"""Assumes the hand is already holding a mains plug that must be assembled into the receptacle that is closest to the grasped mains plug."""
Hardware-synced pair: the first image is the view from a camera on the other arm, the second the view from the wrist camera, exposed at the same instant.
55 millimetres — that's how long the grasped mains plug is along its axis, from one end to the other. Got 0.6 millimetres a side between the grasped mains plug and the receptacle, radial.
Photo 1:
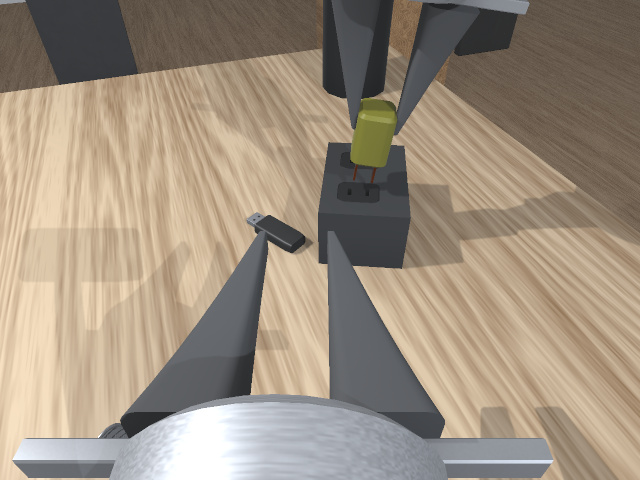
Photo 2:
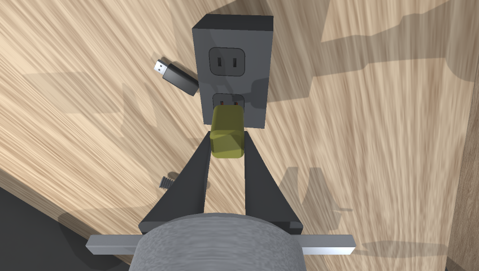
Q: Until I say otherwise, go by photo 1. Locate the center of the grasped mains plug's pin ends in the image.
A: (362, 179)
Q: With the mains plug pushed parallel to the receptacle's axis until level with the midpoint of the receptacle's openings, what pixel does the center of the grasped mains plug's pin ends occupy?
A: (362, 188)
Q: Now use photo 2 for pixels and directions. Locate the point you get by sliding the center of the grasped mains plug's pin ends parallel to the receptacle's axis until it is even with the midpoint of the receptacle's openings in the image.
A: (231, 100)
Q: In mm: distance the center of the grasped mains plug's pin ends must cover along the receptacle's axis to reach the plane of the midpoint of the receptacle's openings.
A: 7.8 mm
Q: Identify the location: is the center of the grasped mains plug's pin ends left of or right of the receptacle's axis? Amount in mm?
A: Right, 1.2 mm
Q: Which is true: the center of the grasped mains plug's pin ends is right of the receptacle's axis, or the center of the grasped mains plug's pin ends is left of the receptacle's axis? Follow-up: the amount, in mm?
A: Right, 1.2 mm
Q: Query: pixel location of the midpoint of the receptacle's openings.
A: (228, 104)
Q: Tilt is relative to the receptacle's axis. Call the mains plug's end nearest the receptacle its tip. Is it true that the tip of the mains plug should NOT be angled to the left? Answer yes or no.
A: yes
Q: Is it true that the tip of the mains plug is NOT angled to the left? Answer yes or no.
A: no
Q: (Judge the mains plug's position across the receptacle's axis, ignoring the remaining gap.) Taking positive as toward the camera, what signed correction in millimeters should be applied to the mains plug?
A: -5.2 mm
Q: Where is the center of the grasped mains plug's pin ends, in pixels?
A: (229, 105)
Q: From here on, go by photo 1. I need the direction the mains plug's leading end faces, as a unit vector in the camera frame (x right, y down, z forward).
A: [-0.11, 0.72, 0.69]
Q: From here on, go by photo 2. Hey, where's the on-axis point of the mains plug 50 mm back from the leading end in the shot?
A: (227, 142)
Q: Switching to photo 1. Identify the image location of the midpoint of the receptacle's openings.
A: (358, 192)
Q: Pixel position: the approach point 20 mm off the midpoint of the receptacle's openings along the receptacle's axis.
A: (360, 168)
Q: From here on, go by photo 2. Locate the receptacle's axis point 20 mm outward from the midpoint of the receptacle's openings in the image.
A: (225, 117)
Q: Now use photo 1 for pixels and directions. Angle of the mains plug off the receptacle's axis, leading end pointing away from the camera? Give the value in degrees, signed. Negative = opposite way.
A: 0
